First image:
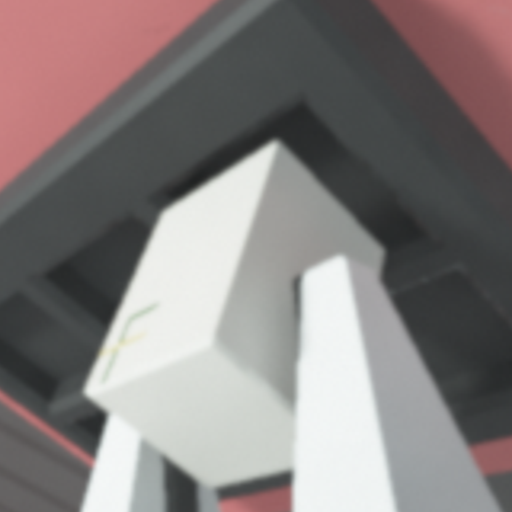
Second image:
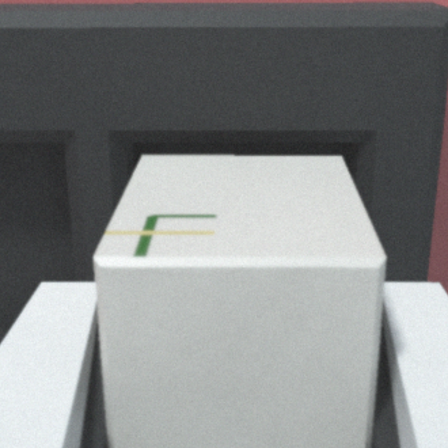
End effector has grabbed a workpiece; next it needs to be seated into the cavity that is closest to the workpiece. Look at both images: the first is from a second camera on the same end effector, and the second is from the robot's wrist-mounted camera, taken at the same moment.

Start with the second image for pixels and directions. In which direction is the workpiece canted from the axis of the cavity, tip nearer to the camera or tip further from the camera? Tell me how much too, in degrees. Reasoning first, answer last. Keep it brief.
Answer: If it were straight, the workpiece would be seen about 19° from end-on
It's seen about 19° from end-on
Its back end leans 19 - 19 = 0°
Answer: 0 degrees

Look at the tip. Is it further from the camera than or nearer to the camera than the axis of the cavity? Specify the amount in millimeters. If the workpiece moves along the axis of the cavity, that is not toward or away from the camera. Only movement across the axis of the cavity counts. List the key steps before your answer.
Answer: The second image: tip at [241, 248], cavity at [241, 257]
The first image: tip at [270, 228], cavity at [288, 221]
Let g be the gap along the axis, d the offset away from the second image's camera, and s the offset to the right in the second image
s ≈ -0.1 mm
In the second image it looks -1.2 mm out along the axis: 0.34 g + 0.94 d = -1.2
In the first image it looks 1.7 mm out along the axis: 0.67 g + 0.45 d - 0.58 s = 1.7
Solving: g = 4.4 mm, d = -2.9 mm
Answer: nearer, 2.9 mm

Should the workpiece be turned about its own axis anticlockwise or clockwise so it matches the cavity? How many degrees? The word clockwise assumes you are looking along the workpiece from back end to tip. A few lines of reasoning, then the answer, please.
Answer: Across its tip, its midline runs from [152, 248] to [330, 248]
Matched to the cavity, that would run from [152, 248] to [330, 248]
So it's rolled about 0°
Answer: 0 degrees
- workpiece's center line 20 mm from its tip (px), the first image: [241, 322]
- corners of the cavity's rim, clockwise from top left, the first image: [160, 200], [300, 108], [426, 244], [278, 309]
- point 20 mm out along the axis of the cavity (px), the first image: [262, 310]
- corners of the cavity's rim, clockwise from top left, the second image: [124, 146], [360, 145], [346, 357], [136, 356]
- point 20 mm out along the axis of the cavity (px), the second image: [242, 317]
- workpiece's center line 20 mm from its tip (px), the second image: [240, 309]
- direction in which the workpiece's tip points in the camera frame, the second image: [0.02, -0.43, 0.90]
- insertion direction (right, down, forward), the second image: [0.01, -0.43, 0.90]
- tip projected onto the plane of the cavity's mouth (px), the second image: [241, 237]
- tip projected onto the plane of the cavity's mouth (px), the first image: [276, 210]
